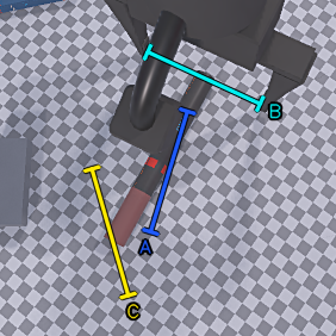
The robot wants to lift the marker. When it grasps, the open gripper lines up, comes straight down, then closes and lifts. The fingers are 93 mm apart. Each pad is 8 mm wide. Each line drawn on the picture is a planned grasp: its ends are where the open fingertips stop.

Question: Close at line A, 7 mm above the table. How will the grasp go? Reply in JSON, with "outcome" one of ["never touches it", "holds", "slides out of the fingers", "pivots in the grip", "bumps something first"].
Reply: {"outcome": "bumps something first"}
